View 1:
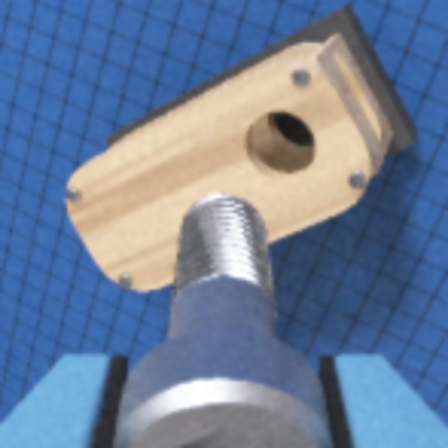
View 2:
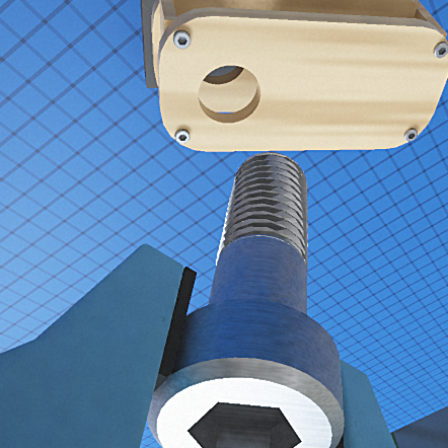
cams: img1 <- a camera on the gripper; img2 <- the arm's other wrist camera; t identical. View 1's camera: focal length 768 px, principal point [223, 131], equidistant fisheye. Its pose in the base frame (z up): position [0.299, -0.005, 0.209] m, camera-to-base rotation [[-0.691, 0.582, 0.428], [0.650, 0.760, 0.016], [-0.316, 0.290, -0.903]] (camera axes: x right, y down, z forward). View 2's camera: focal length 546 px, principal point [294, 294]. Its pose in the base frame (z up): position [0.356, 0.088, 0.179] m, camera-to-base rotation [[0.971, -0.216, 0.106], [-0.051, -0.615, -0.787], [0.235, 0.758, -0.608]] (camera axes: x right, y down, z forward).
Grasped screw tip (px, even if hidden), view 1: [223, 232]
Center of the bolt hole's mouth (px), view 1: [280, 146]
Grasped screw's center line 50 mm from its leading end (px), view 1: [223, 400]
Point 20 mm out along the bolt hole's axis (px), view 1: [255, 176]
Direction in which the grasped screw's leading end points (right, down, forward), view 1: [0.00, -0.30, 0.95]
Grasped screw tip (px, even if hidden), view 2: [270, 184]
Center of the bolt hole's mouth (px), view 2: [229, 95]
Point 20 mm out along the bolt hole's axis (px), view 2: [243, 140]
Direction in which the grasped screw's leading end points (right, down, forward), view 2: [0.02, -0.64, 0.77]
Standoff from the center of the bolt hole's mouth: 40.3 mm
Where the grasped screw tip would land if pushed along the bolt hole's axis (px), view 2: [238, 85]
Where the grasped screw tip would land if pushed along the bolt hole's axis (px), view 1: [278, 160]
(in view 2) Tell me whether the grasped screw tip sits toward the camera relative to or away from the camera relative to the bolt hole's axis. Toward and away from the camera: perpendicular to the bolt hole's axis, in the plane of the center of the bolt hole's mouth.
Toward
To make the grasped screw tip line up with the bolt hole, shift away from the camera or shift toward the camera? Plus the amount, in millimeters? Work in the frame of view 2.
Away, 2.0 mm
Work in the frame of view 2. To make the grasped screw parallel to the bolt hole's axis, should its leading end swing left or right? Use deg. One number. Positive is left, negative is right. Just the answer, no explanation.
11.7
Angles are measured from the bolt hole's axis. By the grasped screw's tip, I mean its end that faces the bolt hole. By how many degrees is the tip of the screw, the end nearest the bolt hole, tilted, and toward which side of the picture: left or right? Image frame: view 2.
11.7° to the right
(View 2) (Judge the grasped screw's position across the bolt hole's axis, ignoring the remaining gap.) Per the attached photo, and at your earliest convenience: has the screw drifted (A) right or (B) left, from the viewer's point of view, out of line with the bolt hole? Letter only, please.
A
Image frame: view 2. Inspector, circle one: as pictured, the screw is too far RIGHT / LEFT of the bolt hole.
Right
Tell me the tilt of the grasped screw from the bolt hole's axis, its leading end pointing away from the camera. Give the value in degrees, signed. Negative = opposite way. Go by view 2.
14.3
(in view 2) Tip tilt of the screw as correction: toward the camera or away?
As correction, the tip should be tilted 14.3° toward the camera.
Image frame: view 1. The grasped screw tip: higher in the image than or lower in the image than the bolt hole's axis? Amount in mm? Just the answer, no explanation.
Lower, 3.5 mm
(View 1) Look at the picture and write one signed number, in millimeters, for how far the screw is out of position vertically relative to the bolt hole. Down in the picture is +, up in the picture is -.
+3.5 mm
